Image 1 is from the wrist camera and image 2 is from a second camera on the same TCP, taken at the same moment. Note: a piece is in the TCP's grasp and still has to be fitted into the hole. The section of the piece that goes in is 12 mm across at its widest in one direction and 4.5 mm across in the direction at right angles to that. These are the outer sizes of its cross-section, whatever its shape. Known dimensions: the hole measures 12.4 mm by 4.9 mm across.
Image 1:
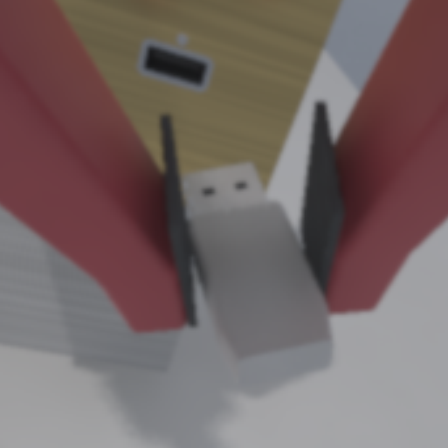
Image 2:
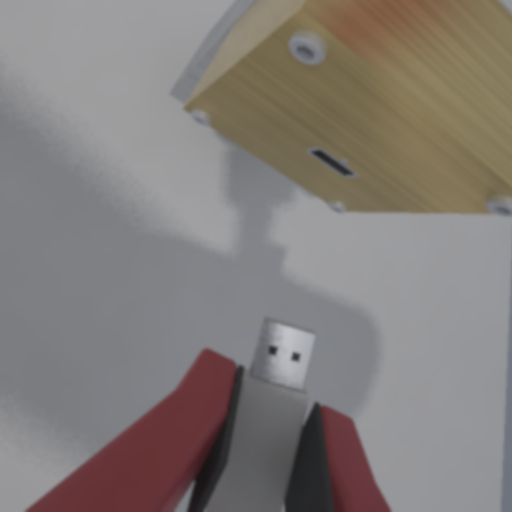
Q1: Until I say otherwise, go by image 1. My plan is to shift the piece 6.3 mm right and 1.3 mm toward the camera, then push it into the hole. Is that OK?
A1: No. That move goes the wrong way. Tilt the piece's back end 9.5 deg left and 4.8 deg toward the camera, pivoting on its tip. Turn it 21.3 deg clockwise, as seen from its back end. Shift the piece 6.3 mm left and 1.3 mm toward the camera. Then guide it straight in.

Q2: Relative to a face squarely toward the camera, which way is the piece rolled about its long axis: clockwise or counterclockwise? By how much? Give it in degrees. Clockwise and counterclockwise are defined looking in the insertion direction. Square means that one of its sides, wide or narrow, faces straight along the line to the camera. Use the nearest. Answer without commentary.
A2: Clockwise, 13.5 deg
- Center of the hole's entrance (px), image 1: (175, 66)
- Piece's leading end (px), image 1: (217, 179)
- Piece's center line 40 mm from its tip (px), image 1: (283, 358)
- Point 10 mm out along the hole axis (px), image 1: (176, 89)
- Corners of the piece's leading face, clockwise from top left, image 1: (181, 173), (252, 161), (252, 183), (184, 196)
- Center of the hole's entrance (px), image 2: (332, 162)
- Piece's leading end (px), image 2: (290, 324)
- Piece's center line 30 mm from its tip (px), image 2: (250, 473)
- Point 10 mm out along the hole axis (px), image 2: (317, 196)
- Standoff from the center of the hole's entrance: 39.9 mm
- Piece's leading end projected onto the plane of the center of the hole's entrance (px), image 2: (351, 174)
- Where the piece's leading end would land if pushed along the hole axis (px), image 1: (206, 71)
